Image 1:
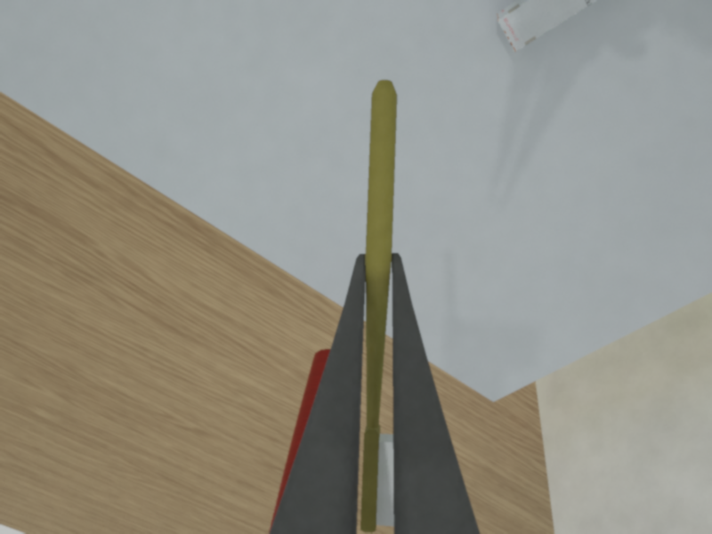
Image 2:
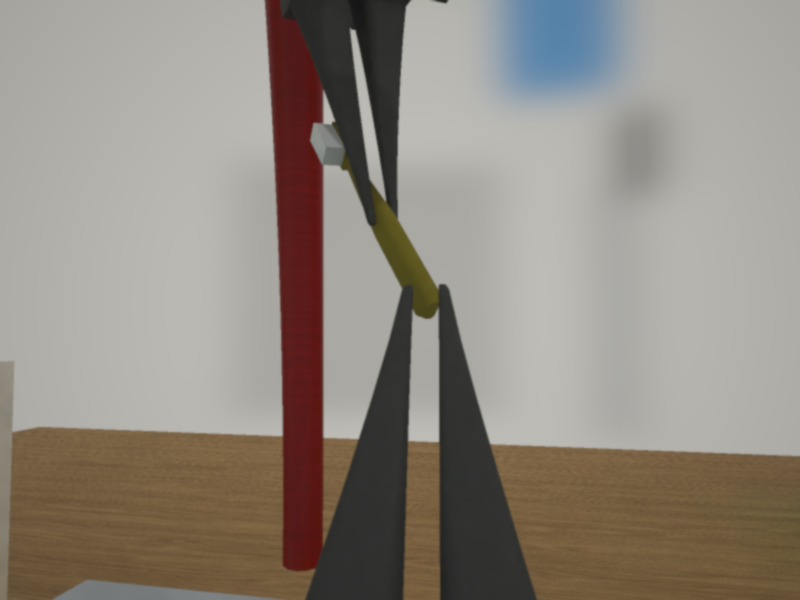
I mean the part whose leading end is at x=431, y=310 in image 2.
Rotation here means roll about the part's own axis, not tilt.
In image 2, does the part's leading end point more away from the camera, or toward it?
Toward
